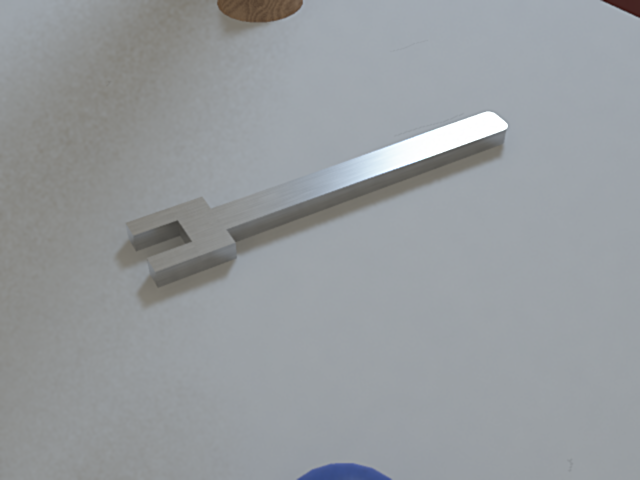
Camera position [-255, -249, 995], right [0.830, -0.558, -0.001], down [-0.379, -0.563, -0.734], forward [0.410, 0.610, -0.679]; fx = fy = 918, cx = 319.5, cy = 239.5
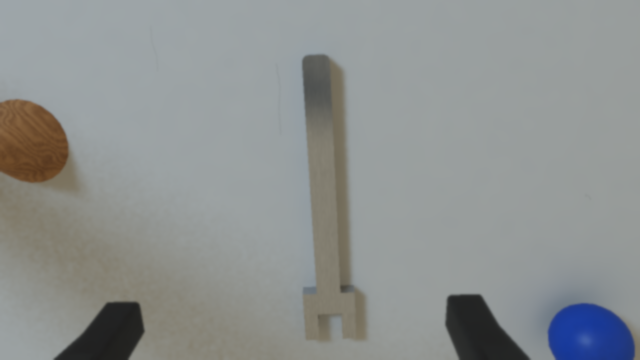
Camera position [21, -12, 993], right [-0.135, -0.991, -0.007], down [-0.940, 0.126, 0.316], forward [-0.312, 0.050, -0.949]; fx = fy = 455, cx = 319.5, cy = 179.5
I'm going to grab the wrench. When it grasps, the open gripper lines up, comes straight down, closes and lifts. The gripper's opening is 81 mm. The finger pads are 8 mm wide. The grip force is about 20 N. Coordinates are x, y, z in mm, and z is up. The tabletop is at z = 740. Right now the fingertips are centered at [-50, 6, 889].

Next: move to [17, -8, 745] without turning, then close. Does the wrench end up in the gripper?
No

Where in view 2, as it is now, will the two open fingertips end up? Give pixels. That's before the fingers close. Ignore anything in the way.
[239, 40] and [394, 36]
